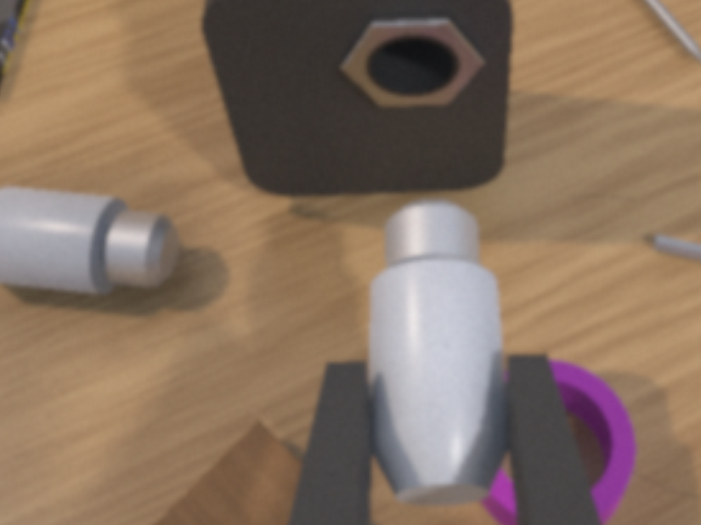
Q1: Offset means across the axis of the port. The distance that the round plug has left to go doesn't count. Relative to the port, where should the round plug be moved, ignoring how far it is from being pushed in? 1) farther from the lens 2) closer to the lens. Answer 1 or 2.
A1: 2

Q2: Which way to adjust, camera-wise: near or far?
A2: Near.

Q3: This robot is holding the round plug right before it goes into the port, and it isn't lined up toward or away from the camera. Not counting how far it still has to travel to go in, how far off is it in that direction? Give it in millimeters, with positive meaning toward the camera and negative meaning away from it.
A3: -2.2 mm

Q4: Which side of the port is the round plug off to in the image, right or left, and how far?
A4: Right, 2.5 mm

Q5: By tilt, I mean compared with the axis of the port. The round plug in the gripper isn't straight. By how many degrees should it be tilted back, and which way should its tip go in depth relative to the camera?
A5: 4°, tip away from the camera

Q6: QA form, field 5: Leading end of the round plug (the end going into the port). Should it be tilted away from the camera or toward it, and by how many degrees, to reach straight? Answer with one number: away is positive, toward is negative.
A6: 4°

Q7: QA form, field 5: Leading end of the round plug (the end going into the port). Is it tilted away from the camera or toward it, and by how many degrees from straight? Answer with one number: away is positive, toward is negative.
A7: -4°
